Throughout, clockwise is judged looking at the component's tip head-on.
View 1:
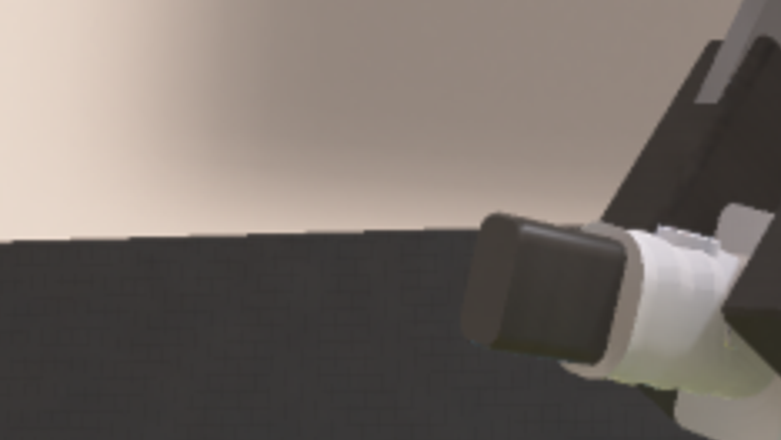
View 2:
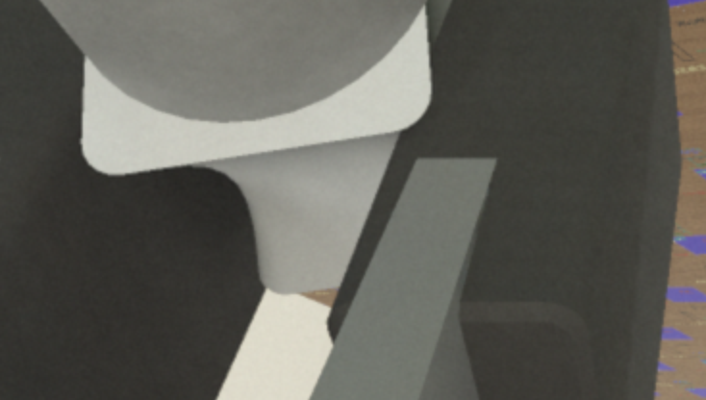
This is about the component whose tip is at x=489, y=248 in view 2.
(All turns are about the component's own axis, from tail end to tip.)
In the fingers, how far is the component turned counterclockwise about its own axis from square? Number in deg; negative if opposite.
-10
